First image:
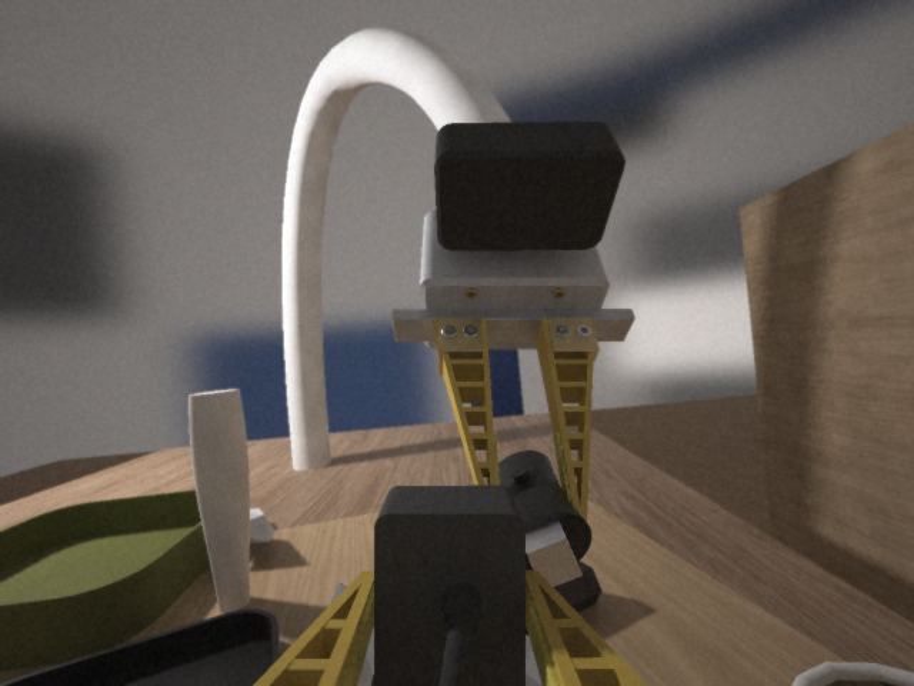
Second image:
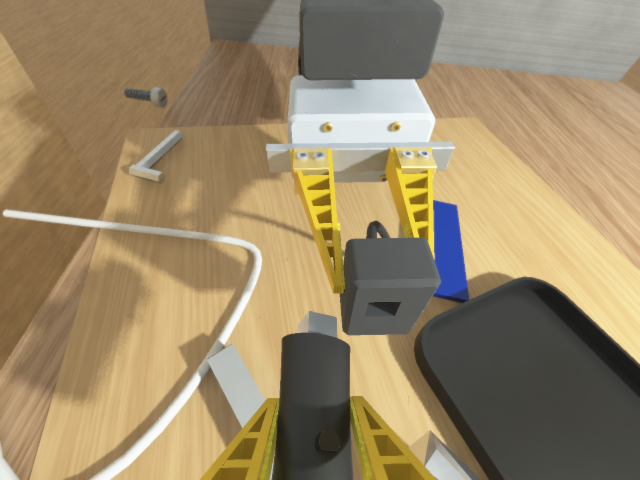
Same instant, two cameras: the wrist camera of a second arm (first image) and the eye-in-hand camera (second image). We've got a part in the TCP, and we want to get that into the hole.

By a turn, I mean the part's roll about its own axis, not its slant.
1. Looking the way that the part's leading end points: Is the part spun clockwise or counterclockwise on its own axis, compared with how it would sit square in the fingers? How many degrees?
24° clockwise

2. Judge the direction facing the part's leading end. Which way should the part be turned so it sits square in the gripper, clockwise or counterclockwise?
Clockwise

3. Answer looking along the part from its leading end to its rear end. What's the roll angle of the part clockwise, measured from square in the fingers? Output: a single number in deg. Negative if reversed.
-24
